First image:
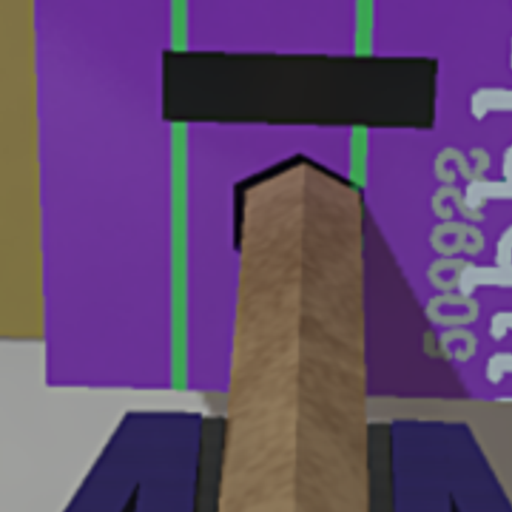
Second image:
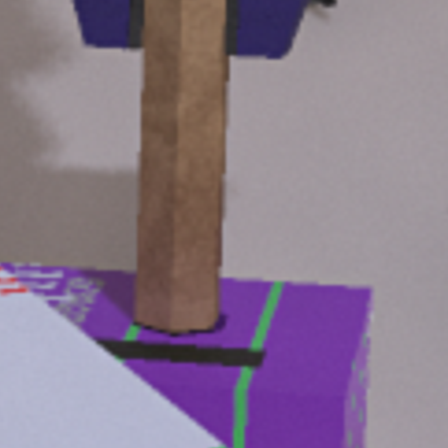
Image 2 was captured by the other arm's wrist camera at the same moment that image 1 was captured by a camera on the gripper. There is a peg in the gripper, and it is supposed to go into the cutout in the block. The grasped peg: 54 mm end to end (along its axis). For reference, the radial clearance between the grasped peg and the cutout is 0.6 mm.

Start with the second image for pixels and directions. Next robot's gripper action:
It's lined up and straight, so push it straight in.
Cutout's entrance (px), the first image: [297, 218]
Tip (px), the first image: [302, 221]
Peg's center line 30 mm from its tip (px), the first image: [294, 479]
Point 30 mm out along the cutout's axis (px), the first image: [292, 476]
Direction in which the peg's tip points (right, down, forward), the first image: [0.04, -0.39, 0.92]
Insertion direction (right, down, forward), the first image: [0.03, -0.39, 0.92]
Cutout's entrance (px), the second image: [180, 319]
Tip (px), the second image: [177, 317]
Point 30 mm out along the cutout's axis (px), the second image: [188, 35]
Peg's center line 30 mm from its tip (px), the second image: [187, 32]
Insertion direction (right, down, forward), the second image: [-0.02, 0.94, 0.33]
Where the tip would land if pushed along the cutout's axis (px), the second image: [177, 319]
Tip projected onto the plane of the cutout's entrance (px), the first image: [302, 219]
